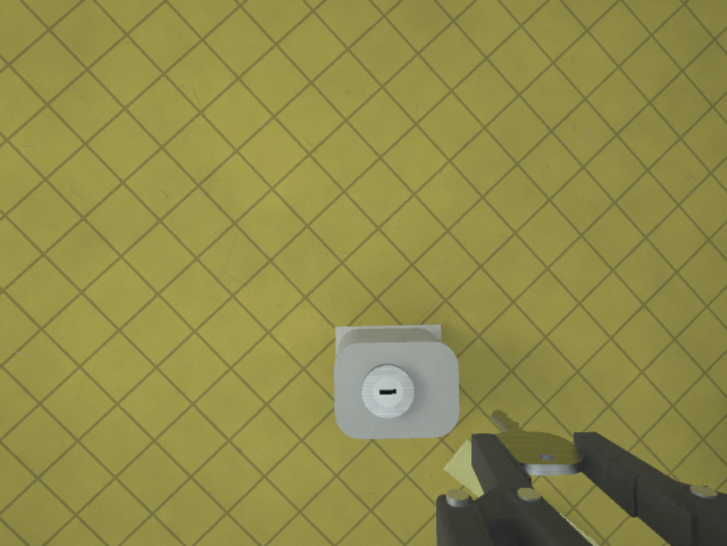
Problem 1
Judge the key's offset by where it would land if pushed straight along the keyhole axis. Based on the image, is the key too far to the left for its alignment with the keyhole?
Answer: No

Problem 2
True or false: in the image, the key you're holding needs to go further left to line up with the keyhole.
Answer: True

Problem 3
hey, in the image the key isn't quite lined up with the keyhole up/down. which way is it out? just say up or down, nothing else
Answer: down

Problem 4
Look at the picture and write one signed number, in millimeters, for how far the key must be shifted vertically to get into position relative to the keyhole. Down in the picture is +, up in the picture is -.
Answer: -5.0 mm

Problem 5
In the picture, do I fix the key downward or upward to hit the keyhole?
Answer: Fix it upward in the picture.
